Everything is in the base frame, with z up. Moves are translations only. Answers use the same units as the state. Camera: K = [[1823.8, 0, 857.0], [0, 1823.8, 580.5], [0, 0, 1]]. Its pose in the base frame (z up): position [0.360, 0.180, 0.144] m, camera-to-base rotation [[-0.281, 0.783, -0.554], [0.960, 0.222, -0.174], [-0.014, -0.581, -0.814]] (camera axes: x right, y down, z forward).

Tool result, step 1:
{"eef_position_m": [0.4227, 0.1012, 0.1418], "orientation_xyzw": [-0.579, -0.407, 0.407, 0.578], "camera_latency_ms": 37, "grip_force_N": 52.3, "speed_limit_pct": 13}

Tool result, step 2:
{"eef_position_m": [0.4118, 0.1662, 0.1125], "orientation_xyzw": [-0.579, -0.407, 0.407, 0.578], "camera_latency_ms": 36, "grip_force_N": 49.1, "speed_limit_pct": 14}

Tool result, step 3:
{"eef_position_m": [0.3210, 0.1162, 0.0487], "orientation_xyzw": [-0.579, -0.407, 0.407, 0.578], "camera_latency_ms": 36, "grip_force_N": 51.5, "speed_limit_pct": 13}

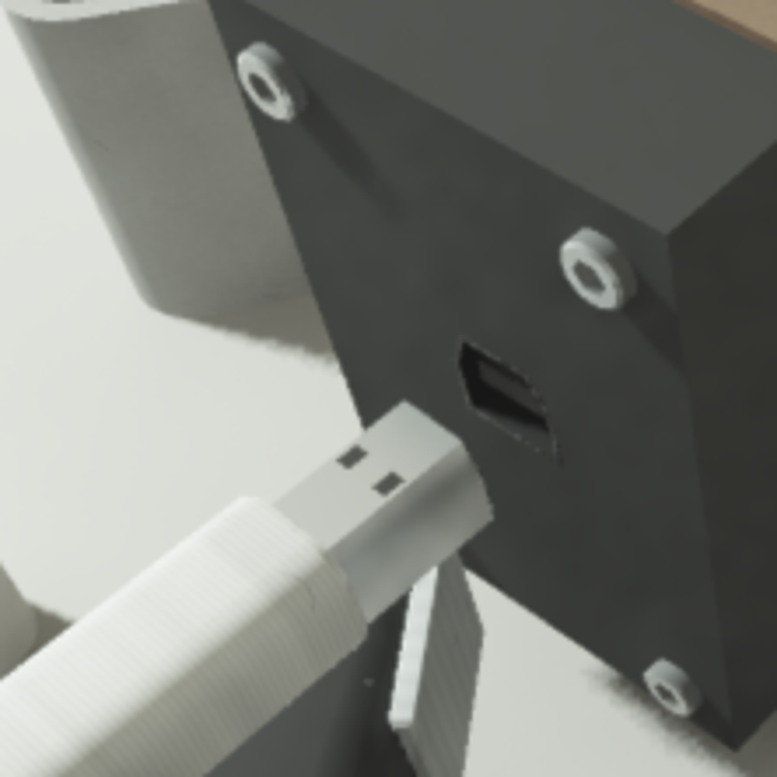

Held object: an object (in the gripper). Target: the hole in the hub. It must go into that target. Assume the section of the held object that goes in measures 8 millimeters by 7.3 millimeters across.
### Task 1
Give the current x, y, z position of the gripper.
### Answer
[0.3210, 0.1162, 0.0487]

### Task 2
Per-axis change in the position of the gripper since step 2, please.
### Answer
[-0.0908, -0.0500, -0.0638]
